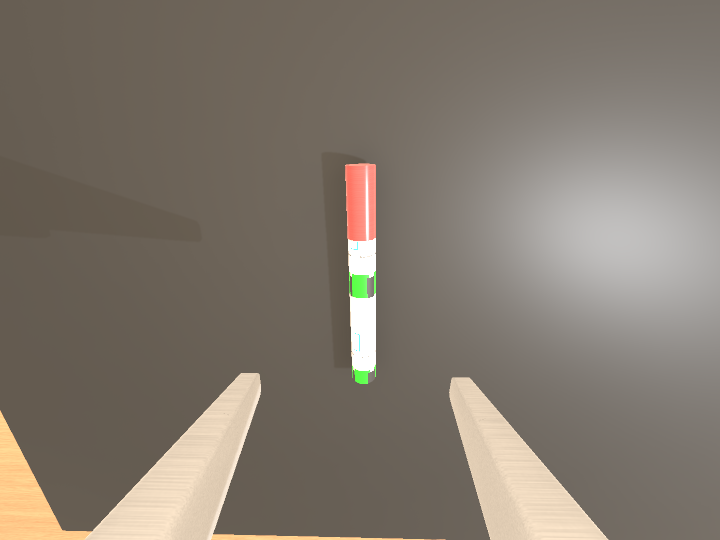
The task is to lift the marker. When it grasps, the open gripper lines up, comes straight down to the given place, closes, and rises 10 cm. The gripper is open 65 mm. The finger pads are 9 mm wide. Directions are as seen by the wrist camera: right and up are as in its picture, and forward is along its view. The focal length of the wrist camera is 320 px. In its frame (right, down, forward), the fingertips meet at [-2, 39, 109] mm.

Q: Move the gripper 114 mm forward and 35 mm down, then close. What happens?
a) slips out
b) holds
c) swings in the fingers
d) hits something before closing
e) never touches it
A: b

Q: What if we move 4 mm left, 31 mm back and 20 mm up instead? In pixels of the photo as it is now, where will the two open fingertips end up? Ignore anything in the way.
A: [203, 345] and [468, 351]

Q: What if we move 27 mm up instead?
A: [260, 301] and [450, 306]

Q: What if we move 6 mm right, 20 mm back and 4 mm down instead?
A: [257, 422] and [490, 427]

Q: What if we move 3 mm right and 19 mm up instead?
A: [270, 325] and [459, 330]
